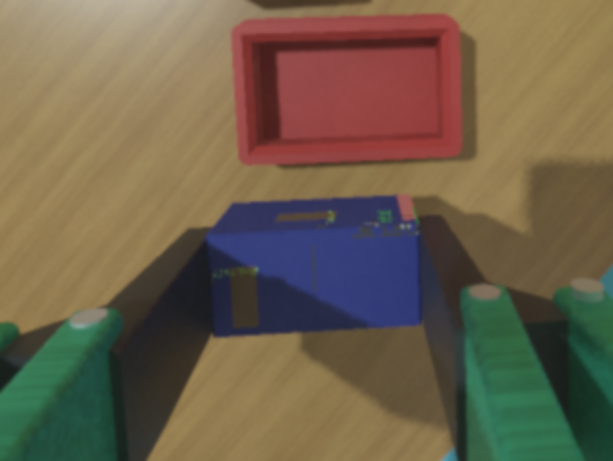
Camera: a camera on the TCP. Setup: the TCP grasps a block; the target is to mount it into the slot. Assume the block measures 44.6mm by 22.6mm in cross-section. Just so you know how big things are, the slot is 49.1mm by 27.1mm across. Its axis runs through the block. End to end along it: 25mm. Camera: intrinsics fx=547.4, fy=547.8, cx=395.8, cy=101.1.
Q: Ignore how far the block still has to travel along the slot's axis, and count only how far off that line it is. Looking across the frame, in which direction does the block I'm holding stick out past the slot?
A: To the left.
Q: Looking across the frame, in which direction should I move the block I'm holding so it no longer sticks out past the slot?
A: To the right.
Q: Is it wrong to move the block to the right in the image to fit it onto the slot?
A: No
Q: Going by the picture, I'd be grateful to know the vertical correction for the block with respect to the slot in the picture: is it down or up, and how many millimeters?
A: Up, 37.9 mm
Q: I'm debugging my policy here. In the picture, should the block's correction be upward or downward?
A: Upward
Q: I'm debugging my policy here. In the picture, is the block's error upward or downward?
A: Downward
